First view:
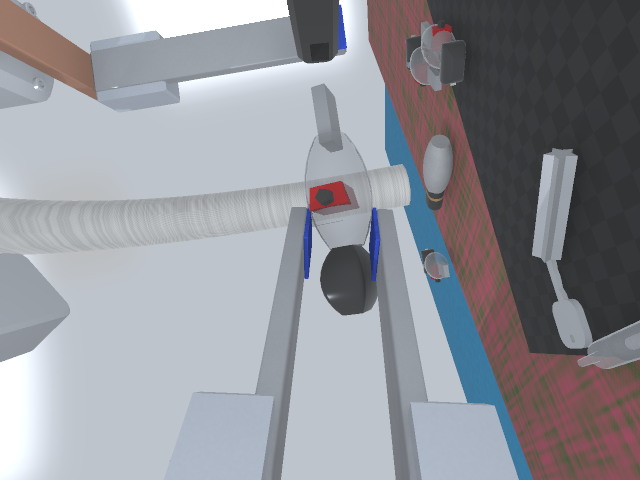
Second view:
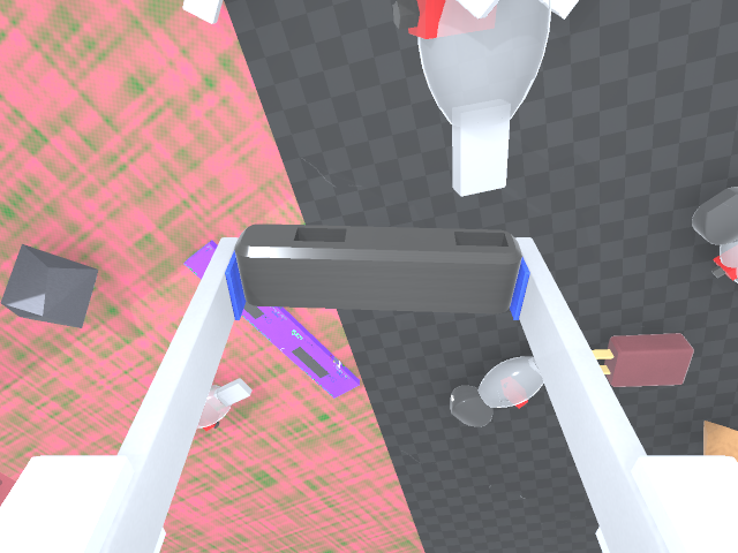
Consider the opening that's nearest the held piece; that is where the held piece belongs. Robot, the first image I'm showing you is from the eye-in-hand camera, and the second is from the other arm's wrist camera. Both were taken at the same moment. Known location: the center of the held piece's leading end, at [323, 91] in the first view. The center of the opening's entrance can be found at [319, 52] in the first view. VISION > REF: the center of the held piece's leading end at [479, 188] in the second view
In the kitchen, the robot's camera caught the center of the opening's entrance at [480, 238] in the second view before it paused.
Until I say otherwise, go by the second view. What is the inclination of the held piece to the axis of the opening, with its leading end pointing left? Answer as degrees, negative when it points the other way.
-7

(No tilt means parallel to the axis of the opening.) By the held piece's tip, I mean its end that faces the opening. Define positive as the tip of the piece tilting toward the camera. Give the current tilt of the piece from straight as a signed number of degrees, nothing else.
2

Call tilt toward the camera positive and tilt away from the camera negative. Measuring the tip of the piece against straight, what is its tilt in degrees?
+2°

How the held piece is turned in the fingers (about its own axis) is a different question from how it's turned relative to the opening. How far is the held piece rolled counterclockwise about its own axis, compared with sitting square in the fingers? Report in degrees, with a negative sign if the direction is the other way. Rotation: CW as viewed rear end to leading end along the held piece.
18

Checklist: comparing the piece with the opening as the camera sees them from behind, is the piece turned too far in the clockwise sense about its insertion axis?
No

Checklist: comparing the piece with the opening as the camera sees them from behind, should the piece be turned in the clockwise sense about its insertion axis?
Yes

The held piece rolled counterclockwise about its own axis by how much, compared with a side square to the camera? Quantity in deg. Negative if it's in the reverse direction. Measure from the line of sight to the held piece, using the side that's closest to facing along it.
26

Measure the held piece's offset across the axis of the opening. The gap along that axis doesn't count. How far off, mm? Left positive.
3 mm

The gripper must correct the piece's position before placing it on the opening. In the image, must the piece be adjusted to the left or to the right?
To the right
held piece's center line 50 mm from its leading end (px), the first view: [344, 226]
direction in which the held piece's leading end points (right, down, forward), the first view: [-0.15, -0.98, 0.11]
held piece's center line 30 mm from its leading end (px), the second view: [482, 63]
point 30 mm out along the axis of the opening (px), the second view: [498, 134]
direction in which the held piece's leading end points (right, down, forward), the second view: [0.11, 0.82, 0.56]
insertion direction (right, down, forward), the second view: [0.00, 0.78, 0.62]
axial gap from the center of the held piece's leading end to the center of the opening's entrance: 16 mm
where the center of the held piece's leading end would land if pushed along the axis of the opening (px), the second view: [471, 238]
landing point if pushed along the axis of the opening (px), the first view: [319, 49]

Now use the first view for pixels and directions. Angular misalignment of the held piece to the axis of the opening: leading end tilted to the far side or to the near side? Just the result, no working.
far side
